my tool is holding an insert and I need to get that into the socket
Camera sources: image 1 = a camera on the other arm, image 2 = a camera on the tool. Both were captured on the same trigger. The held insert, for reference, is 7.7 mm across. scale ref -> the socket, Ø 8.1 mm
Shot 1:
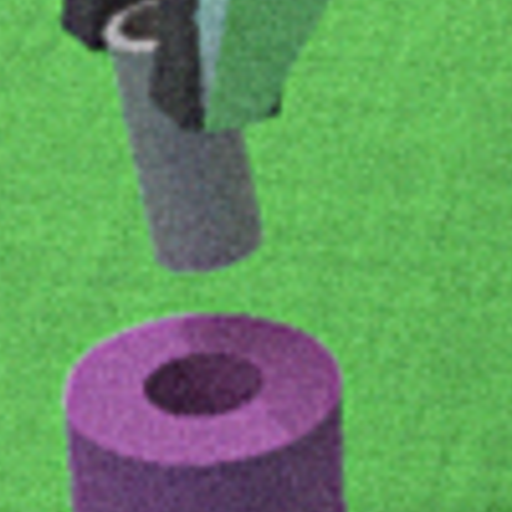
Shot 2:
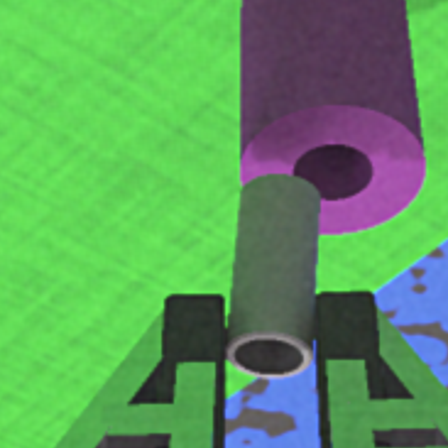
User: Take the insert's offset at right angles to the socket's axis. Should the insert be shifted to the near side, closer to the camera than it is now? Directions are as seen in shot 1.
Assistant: Yes

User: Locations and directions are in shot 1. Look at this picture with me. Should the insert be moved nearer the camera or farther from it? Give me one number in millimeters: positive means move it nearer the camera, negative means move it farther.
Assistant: +6.5 mm

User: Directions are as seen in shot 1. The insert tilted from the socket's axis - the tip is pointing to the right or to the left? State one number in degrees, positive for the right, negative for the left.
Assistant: +8

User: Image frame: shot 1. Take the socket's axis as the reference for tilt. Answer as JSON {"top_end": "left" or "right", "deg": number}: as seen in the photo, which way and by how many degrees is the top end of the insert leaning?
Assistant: {"top_end": "left", "deg": 8}
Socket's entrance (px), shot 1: (203, 384)
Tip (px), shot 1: (209, 244)
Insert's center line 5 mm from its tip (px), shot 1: (195, 180)
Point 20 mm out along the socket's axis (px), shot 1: (188, 119)
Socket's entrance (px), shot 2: (333, 172)
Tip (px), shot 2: (280, 198)
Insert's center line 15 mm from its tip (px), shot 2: (270, 335)
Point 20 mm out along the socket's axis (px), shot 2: (342, 333)
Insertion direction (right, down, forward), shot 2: [-0.03, -0.66, 0.75]
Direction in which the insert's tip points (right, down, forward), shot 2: [0.05, -0.74, 0.67]
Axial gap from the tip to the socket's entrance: 6.9 mm
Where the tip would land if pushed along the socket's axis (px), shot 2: (278, 146)
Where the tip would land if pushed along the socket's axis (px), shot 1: (213, 332)
